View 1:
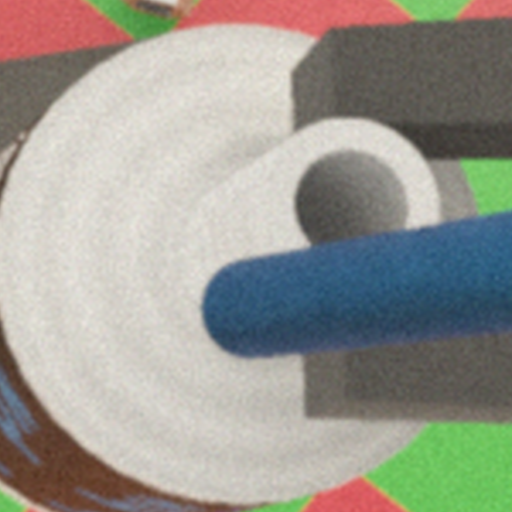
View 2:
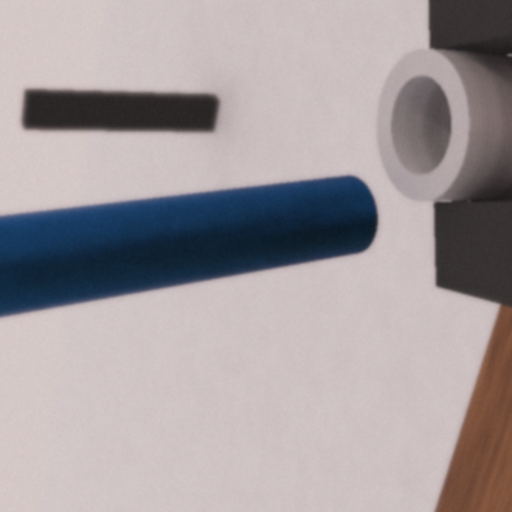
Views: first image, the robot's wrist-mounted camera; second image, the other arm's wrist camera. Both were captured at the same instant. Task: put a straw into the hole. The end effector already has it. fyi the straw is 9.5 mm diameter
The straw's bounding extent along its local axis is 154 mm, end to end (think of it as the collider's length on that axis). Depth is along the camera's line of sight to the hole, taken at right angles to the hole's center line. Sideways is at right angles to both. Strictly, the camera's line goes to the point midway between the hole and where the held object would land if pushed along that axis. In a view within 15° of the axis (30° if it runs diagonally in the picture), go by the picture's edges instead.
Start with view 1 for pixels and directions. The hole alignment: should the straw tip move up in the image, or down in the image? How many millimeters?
4 mm up
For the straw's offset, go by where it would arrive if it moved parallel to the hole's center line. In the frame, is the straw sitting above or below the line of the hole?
Below
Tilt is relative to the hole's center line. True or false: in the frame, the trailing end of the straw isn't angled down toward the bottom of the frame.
False
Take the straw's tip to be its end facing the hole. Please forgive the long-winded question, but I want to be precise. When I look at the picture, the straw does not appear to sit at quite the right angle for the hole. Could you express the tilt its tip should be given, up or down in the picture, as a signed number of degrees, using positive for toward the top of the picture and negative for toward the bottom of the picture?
-7°
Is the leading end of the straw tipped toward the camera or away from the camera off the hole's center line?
toward
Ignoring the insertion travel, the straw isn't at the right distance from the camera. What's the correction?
Move it farther from the camera.
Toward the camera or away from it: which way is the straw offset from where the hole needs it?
Toward
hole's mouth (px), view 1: (352, 206)
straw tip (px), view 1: (250, 308)
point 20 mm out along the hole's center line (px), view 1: (419, 168)
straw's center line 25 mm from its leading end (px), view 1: (361, 292)
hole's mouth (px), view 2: (420, 125)
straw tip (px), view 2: (351, 214)
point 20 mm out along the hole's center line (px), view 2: (264, 121)
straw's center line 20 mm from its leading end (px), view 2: (208, 235)
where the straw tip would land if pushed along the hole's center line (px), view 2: (367, 213)
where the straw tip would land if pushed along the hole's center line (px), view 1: (243, 311)
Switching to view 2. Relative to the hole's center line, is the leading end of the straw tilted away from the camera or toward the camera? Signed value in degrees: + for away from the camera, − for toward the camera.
6
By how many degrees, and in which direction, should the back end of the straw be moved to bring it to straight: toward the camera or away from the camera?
6°, away from the camera
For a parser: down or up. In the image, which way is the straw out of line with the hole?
down
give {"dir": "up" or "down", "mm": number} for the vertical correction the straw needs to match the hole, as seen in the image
{"dir": "up", "mm": 10}
